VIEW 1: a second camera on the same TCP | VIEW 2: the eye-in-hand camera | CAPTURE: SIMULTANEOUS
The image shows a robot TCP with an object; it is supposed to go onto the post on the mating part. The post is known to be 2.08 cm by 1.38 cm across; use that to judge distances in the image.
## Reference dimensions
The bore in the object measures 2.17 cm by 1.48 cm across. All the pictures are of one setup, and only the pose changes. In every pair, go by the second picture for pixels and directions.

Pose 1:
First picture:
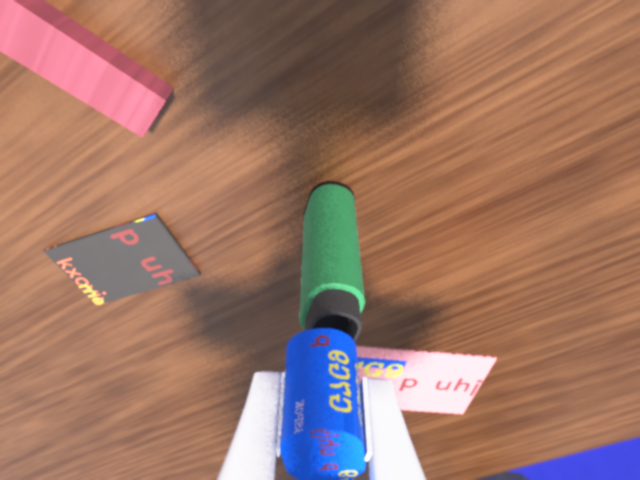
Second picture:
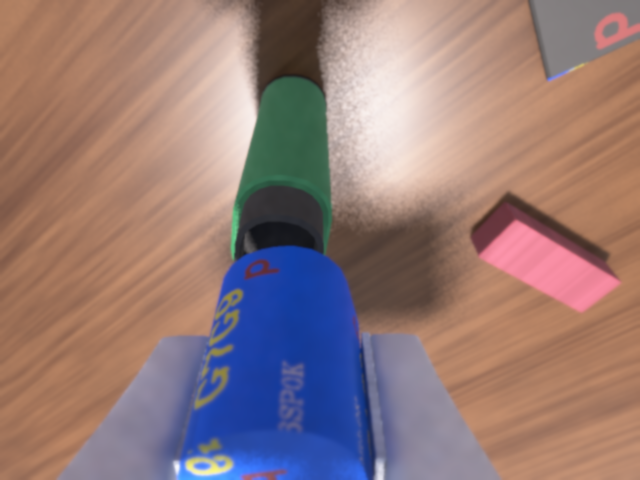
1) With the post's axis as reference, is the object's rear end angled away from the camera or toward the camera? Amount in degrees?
0°
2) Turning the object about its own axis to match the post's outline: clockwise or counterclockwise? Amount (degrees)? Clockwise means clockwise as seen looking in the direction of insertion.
clockwise, 22°
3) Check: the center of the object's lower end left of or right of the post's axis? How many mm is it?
right, 2.9 mm
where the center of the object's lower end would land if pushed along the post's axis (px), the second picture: [294, 274]
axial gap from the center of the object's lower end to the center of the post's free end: 8.3 mm

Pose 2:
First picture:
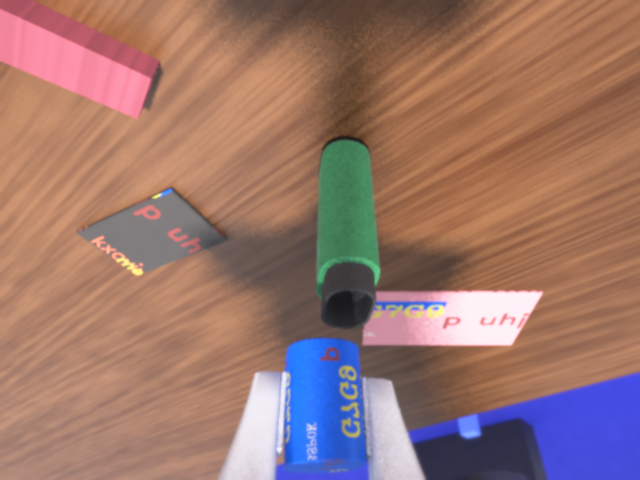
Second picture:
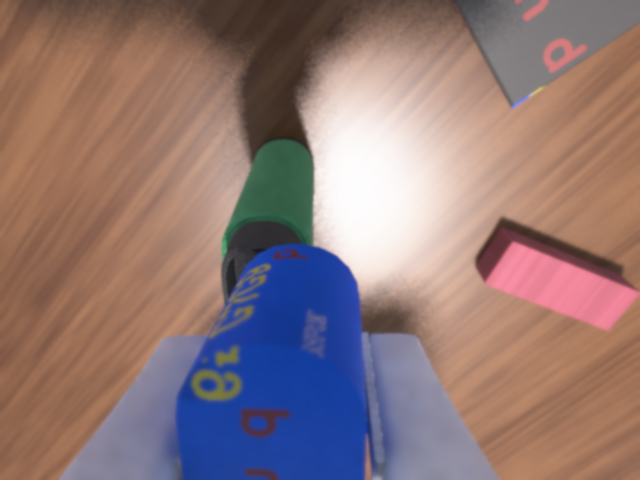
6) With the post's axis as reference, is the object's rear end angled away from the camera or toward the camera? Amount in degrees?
toward, 7°
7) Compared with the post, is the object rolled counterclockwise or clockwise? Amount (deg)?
0°
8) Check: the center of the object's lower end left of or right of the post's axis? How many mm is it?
right, 6.4 mm
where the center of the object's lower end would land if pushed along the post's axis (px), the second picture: [301, 278]
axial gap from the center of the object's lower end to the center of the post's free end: 12.1 mm

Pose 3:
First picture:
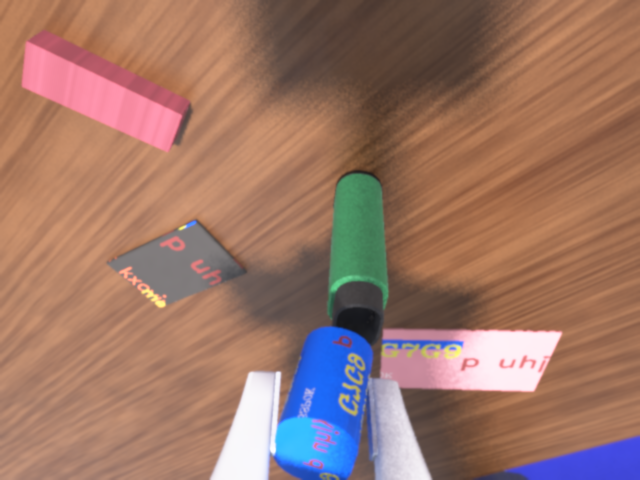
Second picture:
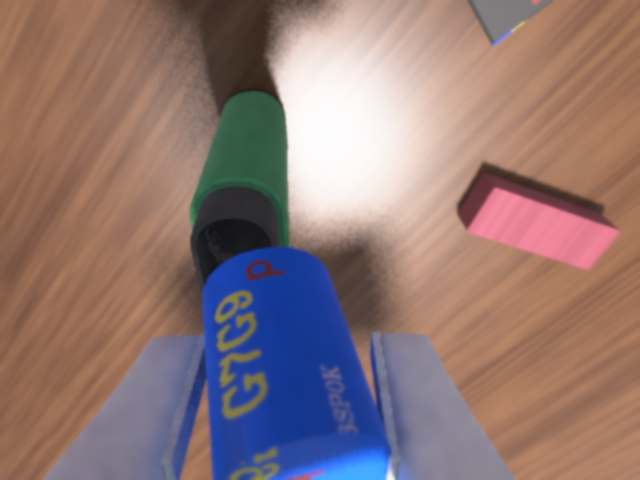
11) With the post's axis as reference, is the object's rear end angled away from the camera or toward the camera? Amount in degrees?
away, 5°
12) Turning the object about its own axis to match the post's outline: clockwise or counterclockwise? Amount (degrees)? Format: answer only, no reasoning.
counterclockwise, 2°
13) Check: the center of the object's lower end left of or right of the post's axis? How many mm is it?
right, 5.6 mm
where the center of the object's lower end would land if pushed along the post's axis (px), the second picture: [270, 264]
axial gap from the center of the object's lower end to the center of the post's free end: 11.4 mm

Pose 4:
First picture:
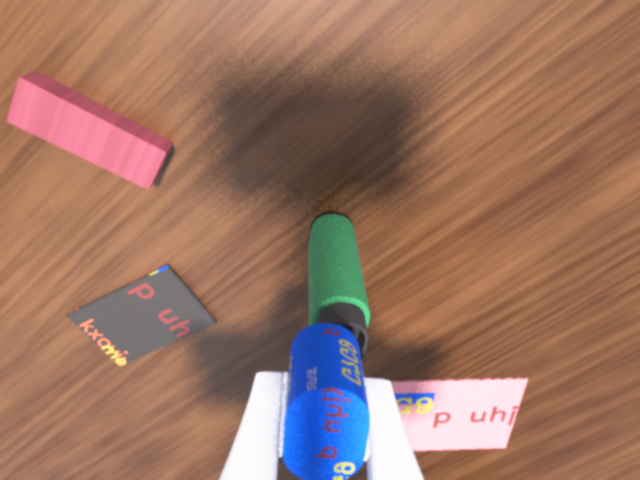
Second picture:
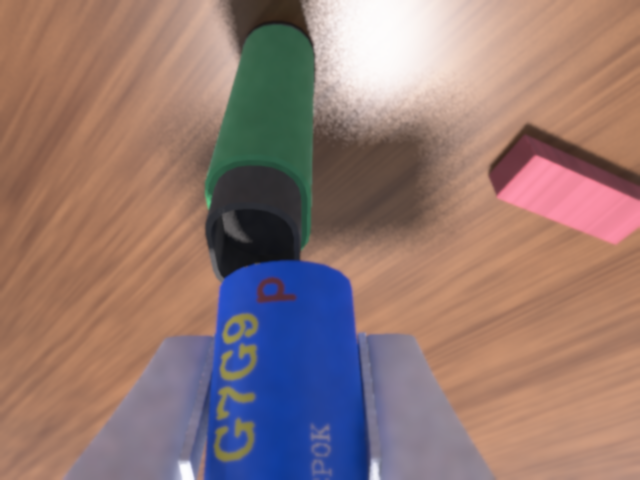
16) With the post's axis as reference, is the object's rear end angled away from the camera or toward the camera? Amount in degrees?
away, 11°
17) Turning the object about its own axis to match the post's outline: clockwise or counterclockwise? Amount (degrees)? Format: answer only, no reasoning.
clockwise, 3°
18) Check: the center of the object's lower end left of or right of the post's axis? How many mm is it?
right, 5.8 mm
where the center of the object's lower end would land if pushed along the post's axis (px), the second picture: [291, 262]
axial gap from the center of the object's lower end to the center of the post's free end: 7.8 mm
